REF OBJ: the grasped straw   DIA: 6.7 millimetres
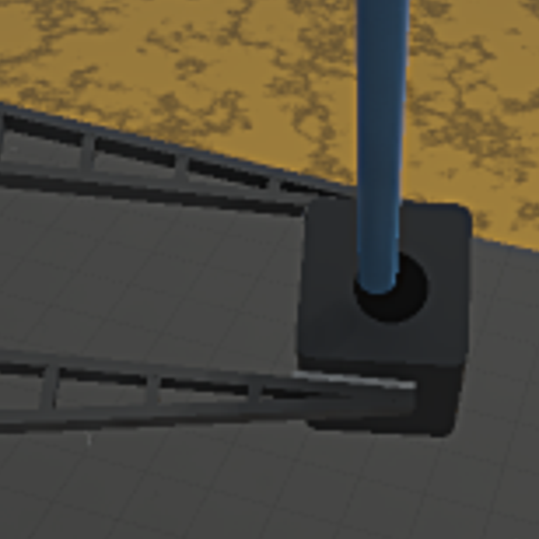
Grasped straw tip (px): (377, 275)
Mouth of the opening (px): (391, 286)
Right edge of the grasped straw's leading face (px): (396, 276)
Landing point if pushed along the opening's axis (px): (376, 284)
